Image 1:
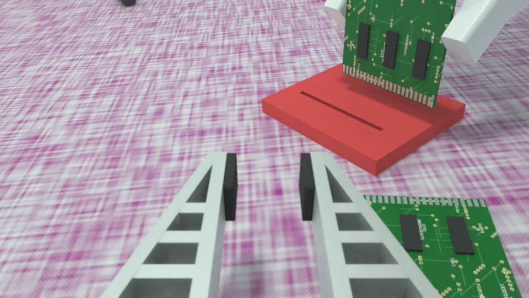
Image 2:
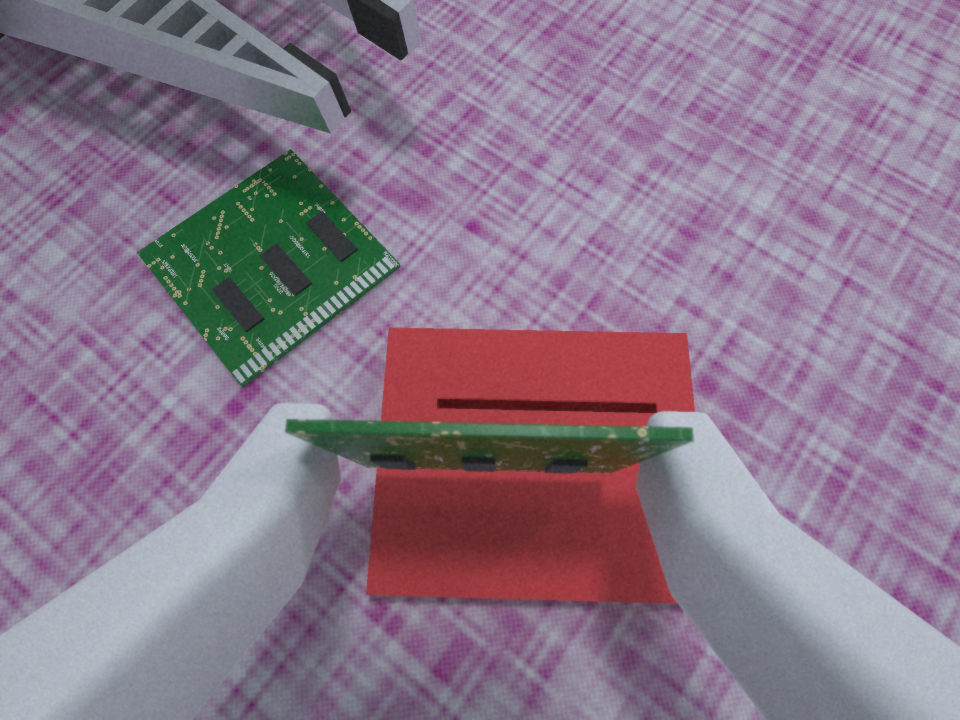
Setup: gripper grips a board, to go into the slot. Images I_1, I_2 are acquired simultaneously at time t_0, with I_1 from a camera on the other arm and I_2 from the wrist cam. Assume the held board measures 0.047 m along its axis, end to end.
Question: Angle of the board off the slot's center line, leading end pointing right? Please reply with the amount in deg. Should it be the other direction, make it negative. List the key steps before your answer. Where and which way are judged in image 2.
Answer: Leading end at (488, 466)
30 mm back along its center line: (488, 447)
If it were straight, that would be at (489, 434)
The difference has a component of 1.6 px left
At about 6.95 px/mm, that's 1.6 / 6.95 = 0.2 mm
Its rear end leans asin(0.2 / 30) = 0° that way
=> 0

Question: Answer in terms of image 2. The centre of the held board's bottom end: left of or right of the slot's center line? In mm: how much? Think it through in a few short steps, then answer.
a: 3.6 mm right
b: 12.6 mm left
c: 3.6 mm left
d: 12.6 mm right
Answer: Leading end at (488, 466), slot at (546, 405)
Gap along the axis ≈ 8.6 mm
Pushed straight in, it lands at (488, 472)
Its miss has a component of 59.4 px left
Scale that way ≈ 4.7 px/mm
Offset = 59.4 / 4.7 = 12.6 mm
=> b

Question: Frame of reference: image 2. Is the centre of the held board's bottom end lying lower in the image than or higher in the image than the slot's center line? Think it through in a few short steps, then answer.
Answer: Leading end at (488, 466), slot at (546, 405)
Gap along the axis ≈ 8.6 mm
Pushed straight in, it lands at (488, 472)
Its miss has a component of 67.2 px down in the image
Scale that way ≈ 4.65 px/mm
Offset = 67.2 / 4.65 = 14.5 mm
=> lower

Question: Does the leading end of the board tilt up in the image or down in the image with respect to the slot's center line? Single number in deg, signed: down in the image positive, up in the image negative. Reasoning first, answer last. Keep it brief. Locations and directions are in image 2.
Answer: Leading end at (488, 466)
30 mm back along its center line: (488, 447)
If it were straight, that would be at (489, 434)
The difference has a component of 13.1 px down in the image
At about 6.88 px/mm, that's 13.1 / 6.88 = 1.9 mm
Its rear end leans asin(1.9 / 30) = 4° that way, so its leading end points up in the image
=> -4

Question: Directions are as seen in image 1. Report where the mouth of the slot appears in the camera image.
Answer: (338, 108)

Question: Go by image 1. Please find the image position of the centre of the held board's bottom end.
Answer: (384, 88)

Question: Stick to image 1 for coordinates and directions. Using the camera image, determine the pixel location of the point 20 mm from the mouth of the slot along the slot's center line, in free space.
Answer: (338, 66)

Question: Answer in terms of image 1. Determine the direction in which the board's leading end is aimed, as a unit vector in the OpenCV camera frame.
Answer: [0.03, 0.84, 0.54]

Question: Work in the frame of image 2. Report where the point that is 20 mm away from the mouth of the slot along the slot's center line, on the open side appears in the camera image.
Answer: (557, 377)

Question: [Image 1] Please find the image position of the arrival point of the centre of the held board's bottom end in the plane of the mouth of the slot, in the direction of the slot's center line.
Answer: (383, 106)
